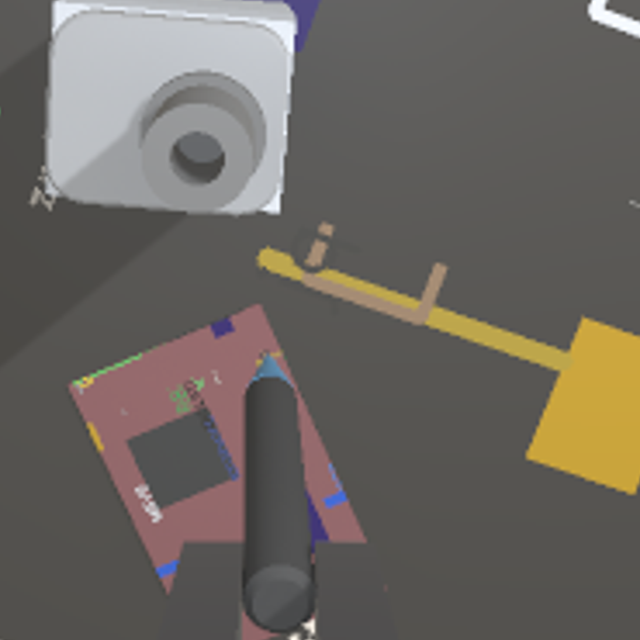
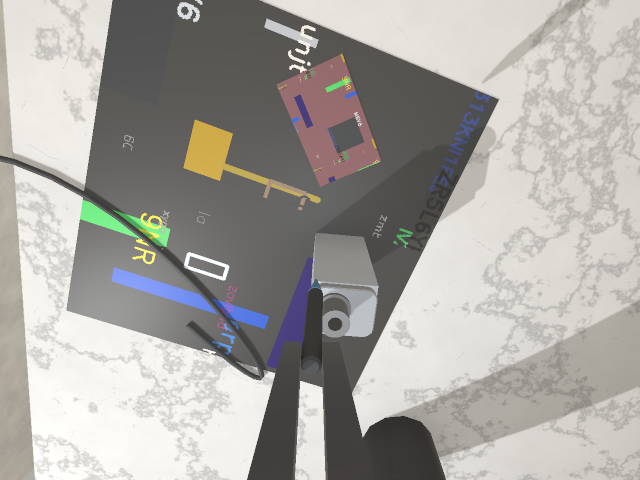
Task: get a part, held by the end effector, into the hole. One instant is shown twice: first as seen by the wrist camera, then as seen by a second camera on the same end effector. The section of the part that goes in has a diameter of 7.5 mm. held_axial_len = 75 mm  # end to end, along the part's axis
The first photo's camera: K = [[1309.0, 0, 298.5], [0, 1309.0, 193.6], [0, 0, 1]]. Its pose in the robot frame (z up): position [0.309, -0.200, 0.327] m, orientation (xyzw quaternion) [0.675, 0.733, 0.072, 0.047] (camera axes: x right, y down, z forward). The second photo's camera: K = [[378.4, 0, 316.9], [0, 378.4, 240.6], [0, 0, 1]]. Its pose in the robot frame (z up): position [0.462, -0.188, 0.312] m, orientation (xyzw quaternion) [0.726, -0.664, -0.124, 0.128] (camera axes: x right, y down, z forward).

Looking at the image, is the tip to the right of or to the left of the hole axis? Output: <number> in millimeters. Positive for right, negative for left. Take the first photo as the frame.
14
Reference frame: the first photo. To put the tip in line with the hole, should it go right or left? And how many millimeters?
left, 14 mm
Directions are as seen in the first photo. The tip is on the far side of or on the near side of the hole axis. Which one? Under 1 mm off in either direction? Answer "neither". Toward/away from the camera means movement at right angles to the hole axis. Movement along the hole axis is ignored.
far side
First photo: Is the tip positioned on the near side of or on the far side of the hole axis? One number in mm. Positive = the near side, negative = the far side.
-30
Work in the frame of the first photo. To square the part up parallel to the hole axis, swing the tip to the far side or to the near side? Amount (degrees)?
near side, 2 deg
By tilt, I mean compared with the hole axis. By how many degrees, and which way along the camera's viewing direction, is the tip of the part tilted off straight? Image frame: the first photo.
2° away from the camera
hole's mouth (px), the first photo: [197, 158]
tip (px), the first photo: [268, 359]
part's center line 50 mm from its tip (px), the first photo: [275, 497]
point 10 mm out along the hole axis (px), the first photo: [193, 173]
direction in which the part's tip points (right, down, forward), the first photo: [-0.04, -0.21, 0.98]
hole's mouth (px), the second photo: [335, 324]
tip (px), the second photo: [316, 280]
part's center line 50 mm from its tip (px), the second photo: [313, 329]
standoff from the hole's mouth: 7 mm
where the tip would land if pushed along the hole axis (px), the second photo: [316, 275]
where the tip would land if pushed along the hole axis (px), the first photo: [268, 343]
